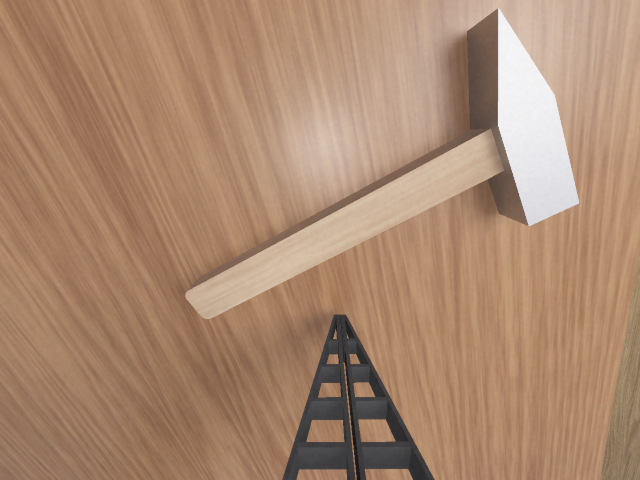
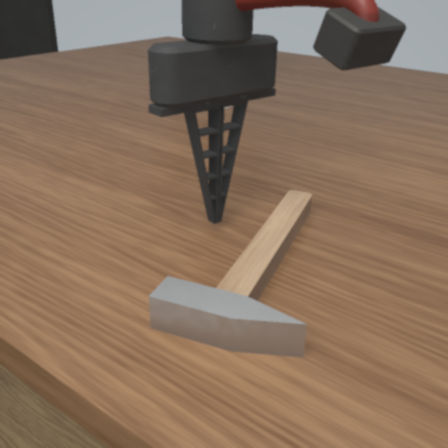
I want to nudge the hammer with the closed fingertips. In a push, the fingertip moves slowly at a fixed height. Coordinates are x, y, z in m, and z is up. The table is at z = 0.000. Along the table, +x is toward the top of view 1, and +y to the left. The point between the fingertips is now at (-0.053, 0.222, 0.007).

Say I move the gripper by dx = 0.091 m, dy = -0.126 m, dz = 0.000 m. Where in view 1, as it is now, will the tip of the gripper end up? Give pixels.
(590, 172)

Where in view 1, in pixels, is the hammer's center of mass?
(492, 154)

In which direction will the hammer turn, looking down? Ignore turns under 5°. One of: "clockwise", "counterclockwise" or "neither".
counterclockwise

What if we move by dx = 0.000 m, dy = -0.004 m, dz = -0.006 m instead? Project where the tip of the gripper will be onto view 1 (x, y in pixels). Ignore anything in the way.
(345, 314)
